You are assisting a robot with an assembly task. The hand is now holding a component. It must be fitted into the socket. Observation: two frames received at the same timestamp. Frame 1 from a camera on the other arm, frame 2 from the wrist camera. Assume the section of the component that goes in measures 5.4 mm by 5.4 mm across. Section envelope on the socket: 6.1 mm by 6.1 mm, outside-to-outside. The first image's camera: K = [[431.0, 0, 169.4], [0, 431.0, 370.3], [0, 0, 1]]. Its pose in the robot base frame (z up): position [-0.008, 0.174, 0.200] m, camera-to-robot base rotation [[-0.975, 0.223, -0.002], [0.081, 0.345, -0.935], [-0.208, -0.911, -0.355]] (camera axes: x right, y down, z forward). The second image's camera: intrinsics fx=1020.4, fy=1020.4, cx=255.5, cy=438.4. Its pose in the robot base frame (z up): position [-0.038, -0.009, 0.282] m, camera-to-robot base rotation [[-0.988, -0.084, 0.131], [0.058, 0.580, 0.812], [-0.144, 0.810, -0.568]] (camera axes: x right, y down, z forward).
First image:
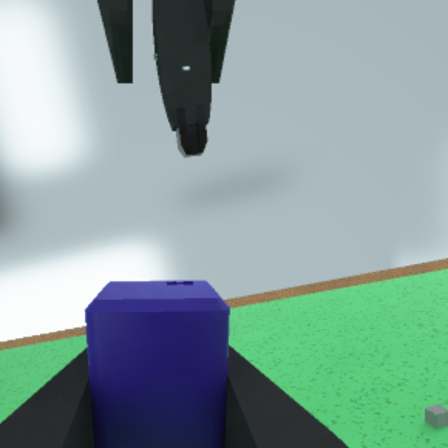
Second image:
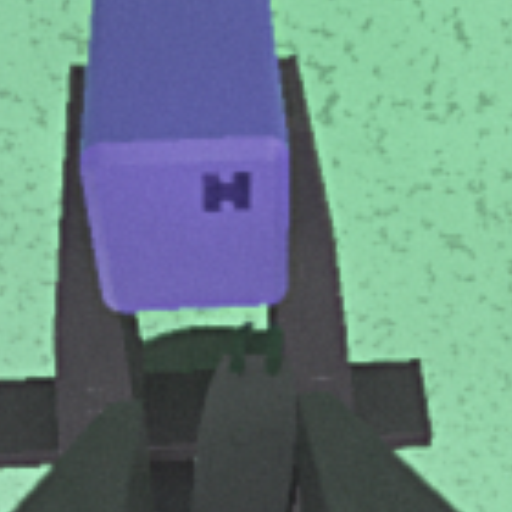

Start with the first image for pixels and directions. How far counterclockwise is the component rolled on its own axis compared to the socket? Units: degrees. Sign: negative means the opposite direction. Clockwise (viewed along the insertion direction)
3

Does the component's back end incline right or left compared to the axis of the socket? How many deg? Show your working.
Tip at (193, 155)
20 mm back along its center line: (180, 40)
If it were straight, that would be at (194, 39)
The difference has a component of 14.3 px left
At about 5.26 px/mm, that's 14.3 / 5.26 = 2.7 mm
Its back end leans asin(2.7 / 20) = 8° that way, so its tip points right
So: 8° left

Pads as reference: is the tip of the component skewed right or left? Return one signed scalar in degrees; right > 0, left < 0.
8
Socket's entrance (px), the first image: (180, 283)
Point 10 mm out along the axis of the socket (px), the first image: (180, 236)
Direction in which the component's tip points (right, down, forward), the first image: [0.14, 0.93, 0.32]
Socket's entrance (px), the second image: (226, 192)
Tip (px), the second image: (261, 333)
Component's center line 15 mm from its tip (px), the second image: (250, 441)
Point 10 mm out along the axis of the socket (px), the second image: (230, 246)
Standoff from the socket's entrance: 25.7 mm
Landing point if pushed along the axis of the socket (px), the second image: (249, 184)
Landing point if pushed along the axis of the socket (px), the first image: (192, 282)
